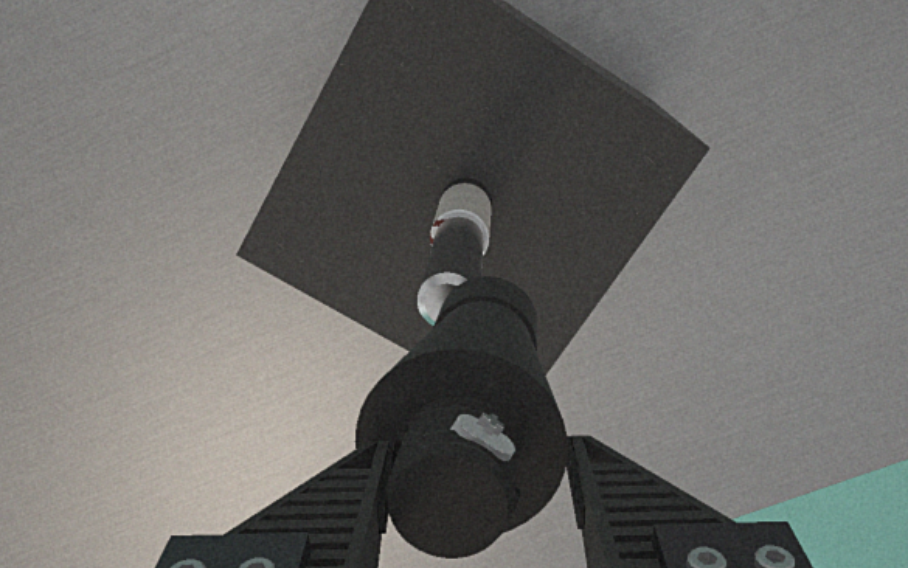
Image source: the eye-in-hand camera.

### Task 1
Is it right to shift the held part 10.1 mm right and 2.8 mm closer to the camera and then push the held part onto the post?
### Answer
Not yet. That move goes the wrong way. Swing the held part's rear end 3° right and 2° farther from the camera, pivoting on its leading end. Shift the held part 10.1 mm left and 2.8 mm closer to the camera. Then slide it straight on.
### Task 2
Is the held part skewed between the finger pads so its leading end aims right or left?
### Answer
Right
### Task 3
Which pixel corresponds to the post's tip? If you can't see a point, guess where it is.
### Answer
[447, 304]
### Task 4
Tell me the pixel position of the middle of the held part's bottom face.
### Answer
[488, 323]
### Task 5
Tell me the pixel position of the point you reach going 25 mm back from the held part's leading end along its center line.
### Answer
[479, 365]
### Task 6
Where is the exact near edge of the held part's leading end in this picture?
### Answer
[494, 276]
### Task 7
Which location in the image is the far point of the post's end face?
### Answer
[445, 324]
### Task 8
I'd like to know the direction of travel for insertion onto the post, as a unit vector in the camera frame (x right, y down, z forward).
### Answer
[0.01, -0.39, 0.92]
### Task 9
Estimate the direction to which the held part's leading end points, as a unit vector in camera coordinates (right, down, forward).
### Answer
[0.07, -0.35, 0.94]
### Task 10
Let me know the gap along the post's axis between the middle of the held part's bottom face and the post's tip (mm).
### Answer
2.0
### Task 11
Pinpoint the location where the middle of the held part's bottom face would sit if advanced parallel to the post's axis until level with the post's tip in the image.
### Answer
[488, 320]
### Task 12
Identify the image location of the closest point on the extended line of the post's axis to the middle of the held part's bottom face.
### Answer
[446, 307]
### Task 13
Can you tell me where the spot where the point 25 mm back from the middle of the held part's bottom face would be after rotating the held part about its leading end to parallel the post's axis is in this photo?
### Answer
[485, 370]
